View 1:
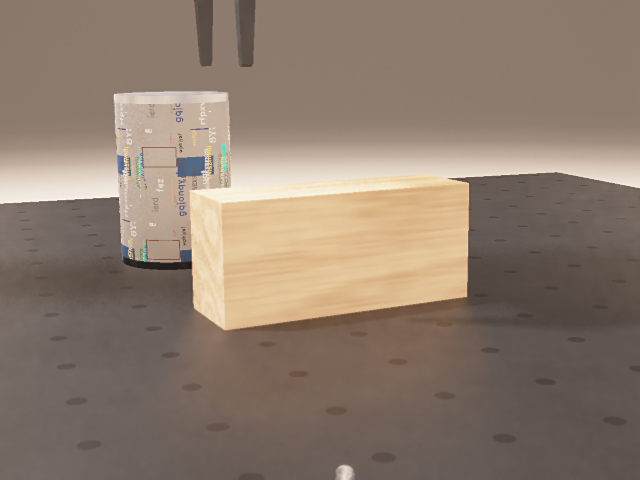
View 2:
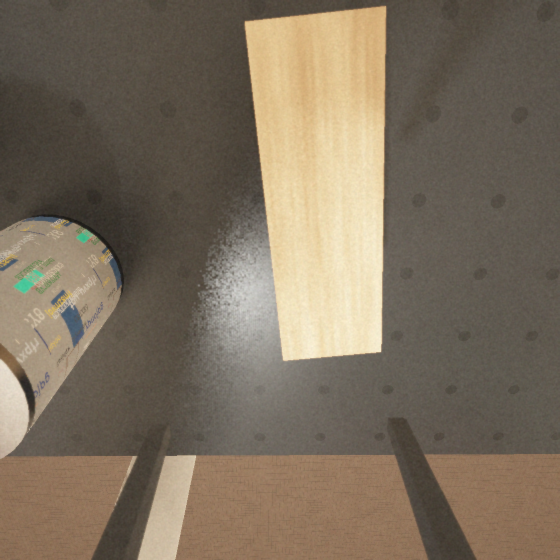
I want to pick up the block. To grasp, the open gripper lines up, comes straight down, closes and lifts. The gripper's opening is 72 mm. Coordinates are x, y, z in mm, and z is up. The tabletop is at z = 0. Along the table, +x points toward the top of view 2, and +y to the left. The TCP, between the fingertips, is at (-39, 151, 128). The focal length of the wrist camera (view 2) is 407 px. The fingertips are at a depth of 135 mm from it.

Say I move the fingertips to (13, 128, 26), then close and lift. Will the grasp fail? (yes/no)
no
